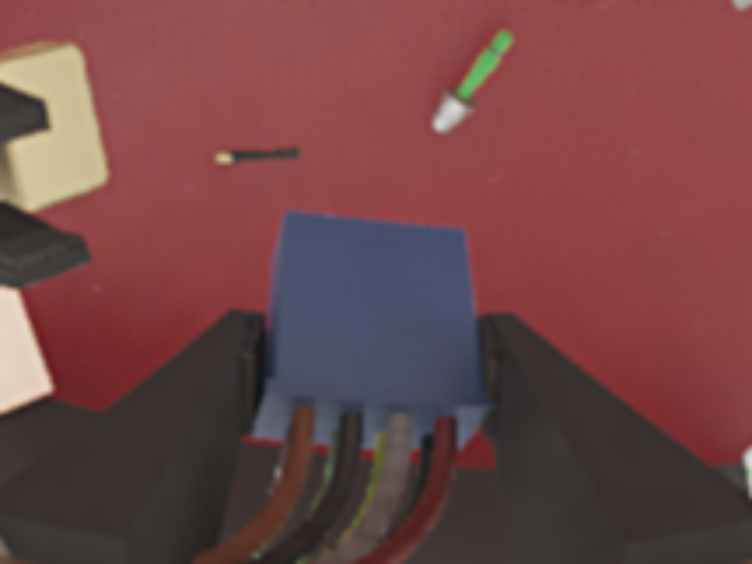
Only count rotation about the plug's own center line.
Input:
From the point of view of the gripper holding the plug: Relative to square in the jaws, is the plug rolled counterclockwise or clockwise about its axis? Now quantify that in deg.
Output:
12° clockwise
